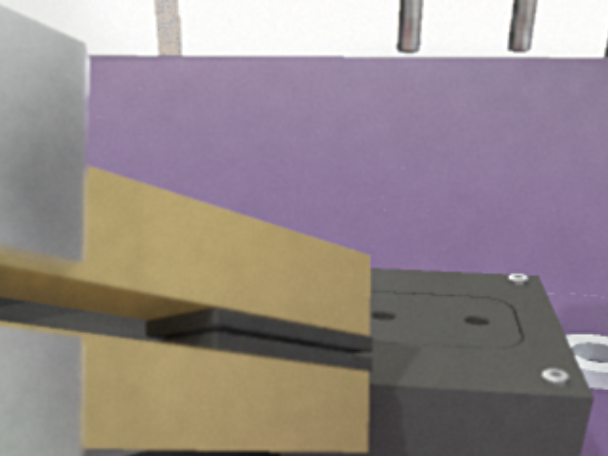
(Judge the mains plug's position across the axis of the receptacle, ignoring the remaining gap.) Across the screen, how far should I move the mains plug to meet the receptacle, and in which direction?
0.9 mm to the left
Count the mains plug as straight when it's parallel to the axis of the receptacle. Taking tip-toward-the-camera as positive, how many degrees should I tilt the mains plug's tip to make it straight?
2 degrees
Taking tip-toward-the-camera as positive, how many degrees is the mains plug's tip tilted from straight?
-2 degrees
